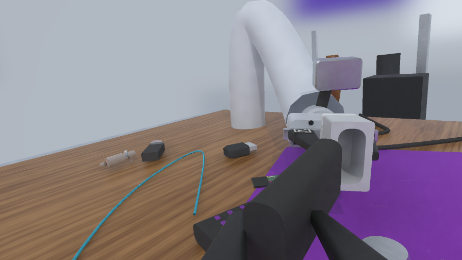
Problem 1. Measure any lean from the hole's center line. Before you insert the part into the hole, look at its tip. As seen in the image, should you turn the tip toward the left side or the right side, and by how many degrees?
The left side, 25.0 degrees
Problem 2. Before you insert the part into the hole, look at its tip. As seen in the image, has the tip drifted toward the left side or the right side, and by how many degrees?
The right side, 25.0 degrees
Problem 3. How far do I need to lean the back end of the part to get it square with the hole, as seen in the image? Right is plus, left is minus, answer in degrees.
25.0°
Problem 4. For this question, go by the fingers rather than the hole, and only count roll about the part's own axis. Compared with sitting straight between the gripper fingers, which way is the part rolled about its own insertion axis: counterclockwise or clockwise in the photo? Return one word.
counterclockwise
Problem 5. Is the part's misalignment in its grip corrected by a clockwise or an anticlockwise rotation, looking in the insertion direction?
Clockwise
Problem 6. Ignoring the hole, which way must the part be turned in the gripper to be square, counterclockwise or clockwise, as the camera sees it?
It must be turned clockwise in the gripper.
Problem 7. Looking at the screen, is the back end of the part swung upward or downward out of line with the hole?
downward
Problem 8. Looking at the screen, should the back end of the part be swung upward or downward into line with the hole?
upward
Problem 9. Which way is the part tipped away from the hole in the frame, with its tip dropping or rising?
rising
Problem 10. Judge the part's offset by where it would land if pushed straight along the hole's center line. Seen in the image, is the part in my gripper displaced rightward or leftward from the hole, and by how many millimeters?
Leftward, 21.1 mm
